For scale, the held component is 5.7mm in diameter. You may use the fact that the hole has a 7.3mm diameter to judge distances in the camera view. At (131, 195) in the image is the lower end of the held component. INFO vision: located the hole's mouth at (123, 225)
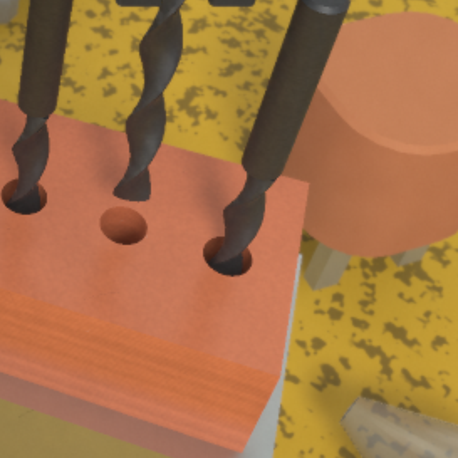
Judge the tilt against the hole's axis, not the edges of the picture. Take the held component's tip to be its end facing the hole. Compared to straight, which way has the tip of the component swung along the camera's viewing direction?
Toward the camera
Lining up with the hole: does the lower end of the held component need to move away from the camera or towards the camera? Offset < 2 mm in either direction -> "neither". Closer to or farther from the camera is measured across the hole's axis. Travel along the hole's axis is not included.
neither
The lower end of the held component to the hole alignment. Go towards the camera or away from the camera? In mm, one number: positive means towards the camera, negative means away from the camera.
0
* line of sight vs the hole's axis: 38°
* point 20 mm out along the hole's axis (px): (144, 140)
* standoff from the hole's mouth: 8 mm
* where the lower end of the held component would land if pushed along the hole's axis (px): (123, 225)
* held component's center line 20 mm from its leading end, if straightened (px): (154, 104)
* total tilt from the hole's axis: 6°
